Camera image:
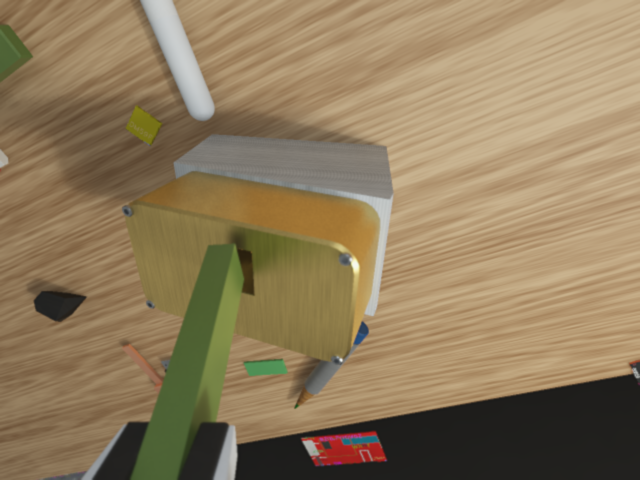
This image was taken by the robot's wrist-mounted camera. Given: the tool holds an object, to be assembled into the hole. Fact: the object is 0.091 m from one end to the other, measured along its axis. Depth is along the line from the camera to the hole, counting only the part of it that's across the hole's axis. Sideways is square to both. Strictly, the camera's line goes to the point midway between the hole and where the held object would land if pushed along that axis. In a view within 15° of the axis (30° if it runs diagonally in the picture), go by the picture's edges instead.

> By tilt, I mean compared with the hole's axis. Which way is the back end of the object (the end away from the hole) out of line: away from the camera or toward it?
Toward it
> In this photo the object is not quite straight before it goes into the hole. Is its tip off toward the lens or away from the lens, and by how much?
Away from the lens, 7°
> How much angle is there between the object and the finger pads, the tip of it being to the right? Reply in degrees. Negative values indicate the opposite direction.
-1
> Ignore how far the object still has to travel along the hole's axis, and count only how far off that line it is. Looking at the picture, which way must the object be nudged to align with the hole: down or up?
Down
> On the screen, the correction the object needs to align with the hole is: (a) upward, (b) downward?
(b) downward
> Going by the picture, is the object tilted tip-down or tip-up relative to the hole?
tip-up
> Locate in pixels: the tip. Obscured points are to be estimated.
(227, 260)
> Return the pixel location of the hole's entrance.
(238, 270)
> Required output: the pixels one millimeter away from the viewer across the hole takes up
1.6
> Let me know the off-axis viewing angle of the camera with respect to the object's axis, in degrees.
44 degrees
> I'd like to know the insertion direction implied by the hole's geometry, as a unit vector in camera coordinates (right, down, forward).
[0.34, -0.47, 0.82]
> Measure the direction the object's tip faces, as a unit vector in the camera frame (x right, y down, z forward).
[-0.02, -0.63, 0.78]
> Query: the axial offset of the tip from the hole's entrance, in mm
3.2 mm
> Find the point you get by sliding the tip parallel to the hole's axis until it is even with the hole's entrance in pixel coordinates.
(231, 257)
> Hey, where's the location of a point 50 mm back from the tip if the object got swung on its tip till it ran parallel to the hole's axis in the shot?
(145, 339)
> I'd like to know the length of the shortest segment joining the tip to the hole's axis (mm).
7.4 mm
